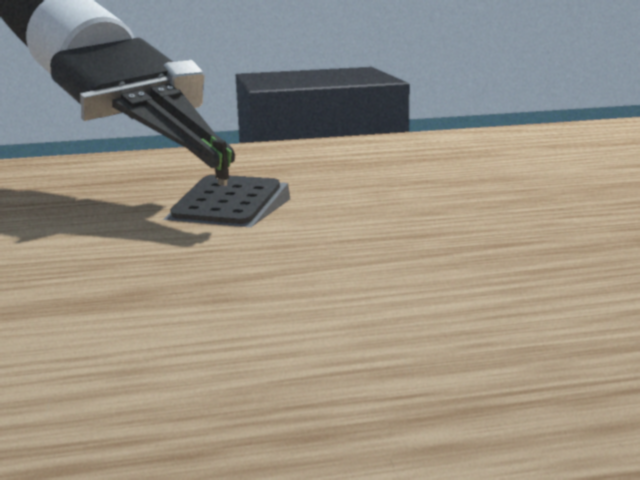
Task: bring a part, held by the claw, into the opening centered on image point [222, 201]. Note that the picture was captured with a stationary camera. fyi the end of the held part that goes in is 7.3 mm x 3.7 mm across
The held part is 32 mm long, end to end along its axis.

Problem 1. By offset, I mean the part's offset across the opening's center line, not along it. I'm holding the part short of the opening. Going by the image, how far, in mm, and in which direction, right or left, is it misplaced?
2 mm, right

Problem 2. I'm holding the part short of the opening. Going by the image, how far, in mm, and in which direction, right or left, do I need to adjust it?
2 mm, left

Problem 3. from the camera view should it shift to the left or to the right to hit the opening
to the left

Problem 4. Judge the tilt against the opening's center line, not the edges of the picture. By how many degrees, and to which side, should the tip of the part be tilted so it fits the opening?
4° to the right

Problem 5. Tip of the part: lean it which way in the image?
Right

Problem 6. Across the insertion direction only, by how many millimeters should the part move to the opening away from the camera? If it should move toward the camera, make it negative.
+21 mm
